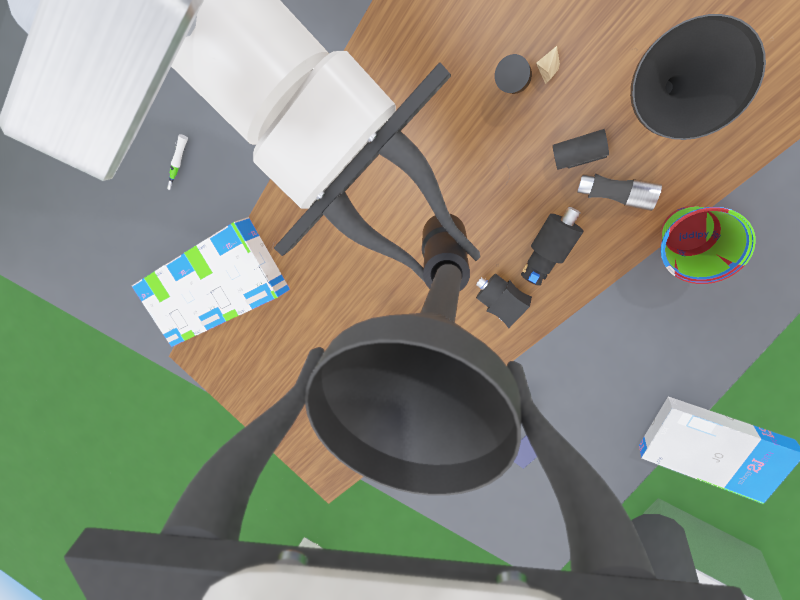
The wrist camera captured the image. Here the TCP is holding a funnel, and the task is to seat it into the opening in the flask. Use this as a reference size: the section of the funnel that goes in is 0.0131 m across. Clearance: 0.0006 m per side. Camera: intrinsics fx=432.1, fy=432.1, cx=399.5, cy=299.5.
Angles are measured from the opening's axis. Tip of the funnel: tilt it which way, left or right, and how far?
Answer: 9° to the left

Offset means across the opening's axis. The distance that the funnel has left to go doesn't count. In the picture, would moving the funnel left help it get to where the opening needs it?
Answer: Yes

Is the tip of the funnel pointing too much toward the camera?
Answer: Yes

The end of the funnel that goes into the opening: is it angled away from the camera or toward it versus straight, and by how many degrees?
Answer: Toward the camera, 4°

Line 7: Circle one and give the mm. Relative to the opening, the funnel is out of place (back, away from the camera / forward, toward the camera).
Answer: Forward, toward the camera, 5 mm

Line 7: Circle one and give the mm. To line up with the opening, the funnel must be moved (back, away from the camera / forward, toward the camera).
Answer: Back, away from the camera, 5 mm

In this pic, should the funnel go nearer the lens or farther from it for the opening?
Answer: Farther
